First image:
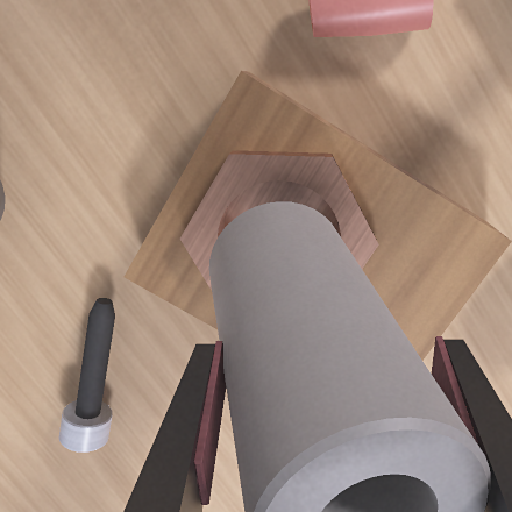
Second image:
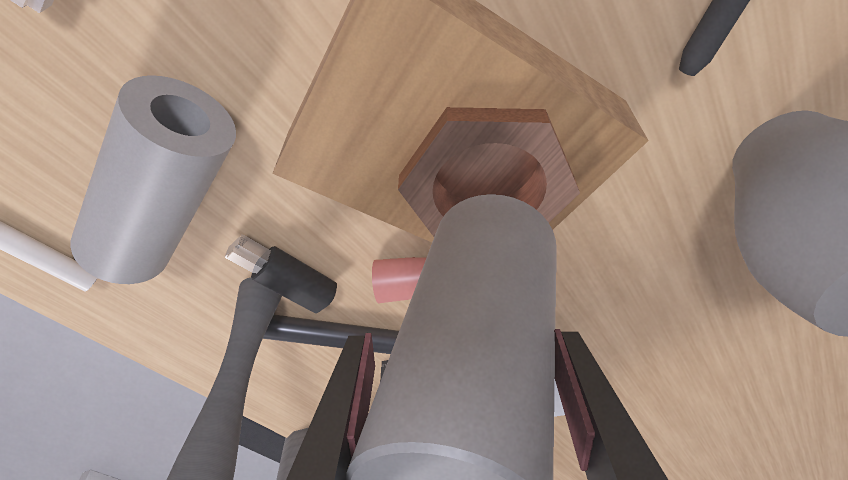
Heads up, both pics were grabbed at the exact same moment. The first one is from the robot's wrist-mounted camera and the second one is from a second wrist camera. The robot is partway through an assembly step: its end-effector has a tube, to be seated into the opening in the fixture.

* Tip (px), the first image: (277, 265)
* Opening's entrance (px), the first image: (279, 241)
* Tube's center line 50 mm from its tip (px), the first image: (326, 392)
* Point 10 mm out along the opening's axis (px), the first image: (277, 251)
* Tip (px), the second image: (494, 247)
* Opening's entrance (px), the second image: (489, 191)
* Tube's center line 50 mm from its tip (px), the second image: (468, 381)
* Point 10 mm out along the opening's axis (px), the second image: (492, 211)
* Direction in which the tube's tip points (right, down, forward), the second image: [0.21, -0.56, 0.80]
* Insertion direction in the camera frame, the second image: [0.00, -0.70, 0.72]
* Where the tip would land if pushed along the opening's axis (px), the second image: (487, 193)
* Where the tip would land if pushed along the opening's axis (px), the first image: (280, 238)
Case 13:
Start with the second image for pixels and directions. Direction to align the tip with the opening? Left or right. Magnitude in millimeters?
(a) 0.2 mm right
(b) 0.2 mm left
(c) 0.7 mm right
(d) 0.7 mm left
c
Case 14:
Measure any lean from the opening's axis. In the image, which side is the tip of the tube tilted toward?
Right
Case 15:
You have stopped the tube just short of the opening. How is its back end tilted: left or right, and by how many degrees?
Left, 10°
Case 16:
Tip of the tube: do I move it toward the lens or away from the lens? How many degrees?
Toward the lens, 12°
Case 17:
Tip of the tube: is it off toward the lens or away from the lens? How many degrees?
Away from the lens, 12°
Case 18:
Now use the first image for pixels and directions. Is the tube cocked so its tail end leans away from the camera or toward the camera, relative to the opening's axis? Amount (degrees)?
Away, 8°
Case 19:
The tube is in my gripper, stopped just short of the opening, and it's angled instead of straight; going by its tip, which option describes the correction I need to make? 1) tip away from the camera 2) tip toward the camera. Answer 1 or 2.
1
